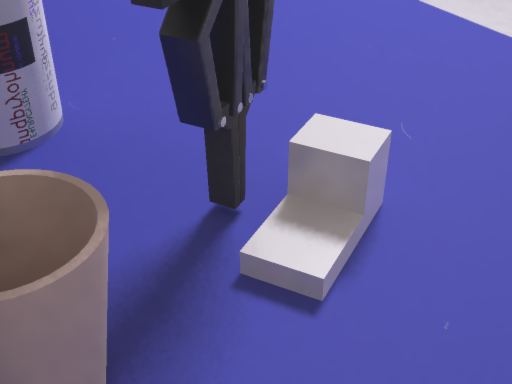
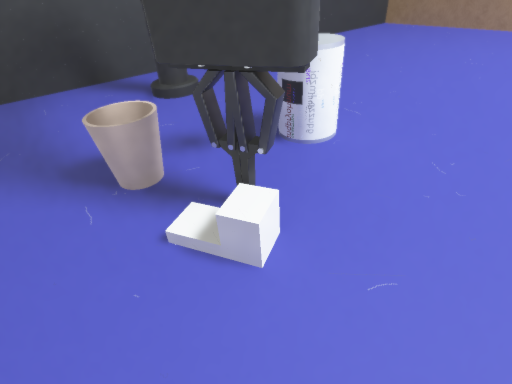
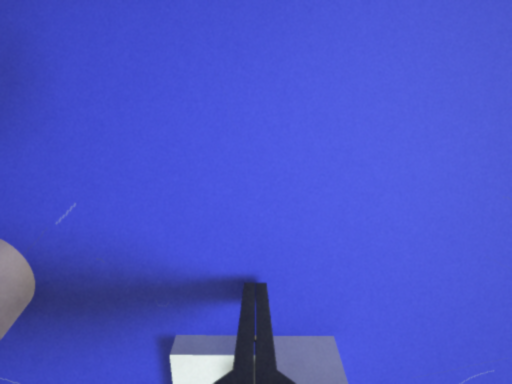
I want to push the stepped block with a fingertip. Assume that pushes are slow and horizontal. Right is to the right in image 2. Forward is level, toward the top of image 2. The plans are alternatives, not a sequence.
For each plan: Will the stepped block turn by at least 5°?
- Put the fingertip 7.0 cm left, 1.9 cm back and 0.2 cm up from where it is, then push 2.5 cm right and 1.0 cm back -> No.
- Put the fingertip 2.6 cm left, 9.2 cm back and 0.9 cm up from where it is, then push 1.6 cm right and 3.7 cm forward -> No.
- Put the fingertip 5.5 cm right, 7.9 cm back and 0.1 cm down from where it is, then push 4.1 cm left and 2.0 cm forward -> No.
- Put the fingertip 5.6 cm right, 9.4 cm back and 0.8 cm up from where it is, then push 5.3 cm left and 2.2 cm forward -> Yes.
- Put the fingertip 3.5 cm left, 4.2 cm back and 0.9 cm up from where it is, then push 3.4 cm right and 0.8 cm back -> No.
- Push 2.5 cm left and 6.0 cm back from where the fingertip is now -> Yes.
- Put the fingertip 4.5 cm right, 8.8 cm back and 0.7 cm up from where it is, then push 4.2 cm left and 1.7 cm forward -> Yes.
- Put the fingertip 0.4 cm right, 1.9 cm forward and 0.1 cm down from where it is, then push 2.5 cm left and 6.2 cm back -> Yes.
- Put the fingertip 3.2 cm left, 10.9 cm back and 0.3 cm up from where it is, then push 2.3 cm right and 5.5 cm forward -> No.
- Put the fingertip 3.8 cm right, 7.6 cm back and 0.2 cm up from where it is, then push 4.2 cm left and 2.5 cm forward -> No.
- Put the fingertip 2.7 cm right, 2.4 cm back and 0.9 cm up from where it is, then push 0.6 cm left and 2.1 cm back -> Yes.
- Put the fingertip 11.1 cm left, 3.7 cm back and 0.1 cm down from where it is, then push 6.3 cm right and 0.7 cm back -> No.
